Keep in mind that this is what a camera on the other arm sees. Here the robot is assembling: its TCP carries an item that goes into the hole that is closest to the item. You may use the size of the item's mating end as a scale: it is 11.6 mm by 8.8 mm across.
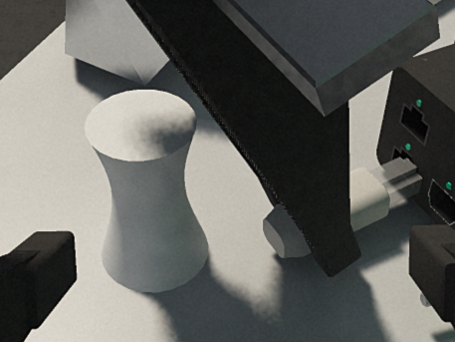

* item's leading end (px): (410, 174)
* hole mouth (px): (404, 165)
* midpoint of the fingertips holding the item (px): (314, 227)
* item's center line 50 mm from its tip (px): (282, 234)
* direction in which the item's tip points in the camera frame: [0.86, -0.37, 0.35]
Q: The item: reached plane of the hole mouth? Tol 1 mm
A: yes
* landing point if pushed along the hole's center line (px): (411, 173)
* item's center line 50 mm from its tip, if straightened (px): (281, 226)
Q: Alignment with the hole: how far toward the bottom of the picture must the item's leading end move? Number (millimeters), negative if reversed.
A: -3.4
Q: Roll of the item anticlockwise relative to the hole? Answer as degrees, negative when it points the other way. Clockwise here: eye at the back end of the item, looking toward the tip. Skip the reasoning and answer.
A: 0.0
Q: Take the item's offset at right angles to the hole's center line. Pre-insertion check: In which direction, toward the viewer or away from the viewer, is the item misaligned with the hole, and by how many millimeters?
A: Toward the viewer, 2.0 mm
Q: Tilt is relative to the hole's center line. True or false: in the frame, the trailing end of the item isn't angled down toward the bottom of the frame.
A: False
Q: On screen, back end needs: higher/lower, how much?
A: Higher, 2.6°
